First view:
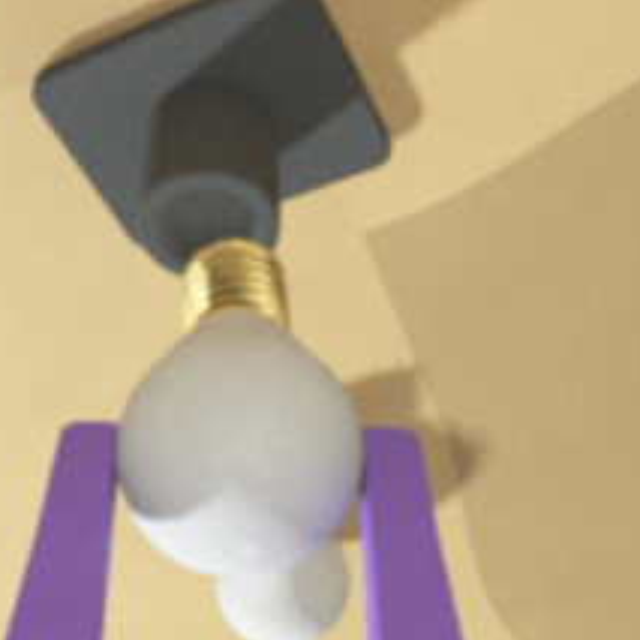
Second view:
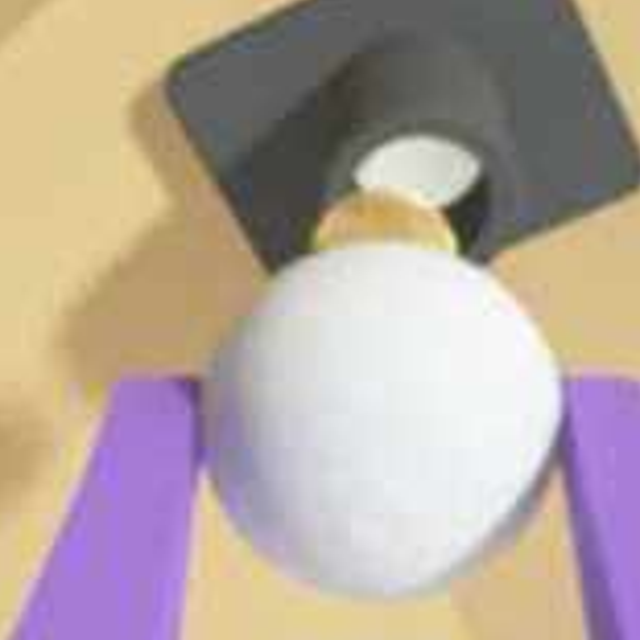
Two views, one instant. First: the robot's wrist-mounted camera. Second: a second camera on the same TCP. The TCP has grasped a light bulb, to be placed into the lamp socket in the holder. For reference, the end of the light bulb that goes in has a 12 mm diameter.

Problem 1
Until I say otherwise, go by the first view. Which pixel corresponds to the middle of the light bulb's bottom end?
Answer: [236, 277]

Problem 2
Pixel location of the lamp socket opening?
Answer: [208, 229]

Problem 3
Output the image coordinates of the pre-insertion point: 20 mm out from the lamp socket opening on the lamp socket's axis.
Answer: [202, 344]

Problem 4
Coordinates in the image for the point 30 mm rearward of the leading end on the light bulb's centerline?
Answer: [239, 478]

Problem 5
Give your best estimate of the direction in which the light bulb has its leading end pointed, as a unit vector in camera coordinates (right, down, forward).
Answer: [0.03, -0.77, 0.64]

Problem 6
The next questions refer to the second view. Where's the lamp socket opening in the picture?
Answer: [421, 203]

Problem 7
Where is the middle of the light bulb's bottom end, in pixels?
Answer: [383, 250]

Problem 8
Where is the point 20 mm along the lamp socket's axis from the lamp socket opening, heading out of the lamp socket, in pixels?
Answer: [431, 311]

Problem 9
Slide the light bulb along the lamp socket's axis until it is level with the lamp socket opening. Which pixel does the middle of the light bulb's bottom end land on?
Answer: [380, 205]

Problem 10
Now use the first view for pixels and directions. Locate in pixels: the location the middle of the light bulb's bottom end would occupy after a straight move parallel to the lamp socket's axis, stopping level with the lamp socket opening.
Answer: [237, 228]

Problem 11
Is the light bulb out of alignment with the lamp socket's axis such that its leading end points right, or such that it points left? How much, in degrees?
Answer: Left, 2 degrees

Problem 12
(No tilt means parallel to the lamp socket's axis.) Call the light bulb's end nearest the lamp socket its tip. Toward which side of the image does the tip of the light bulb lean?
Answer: Left
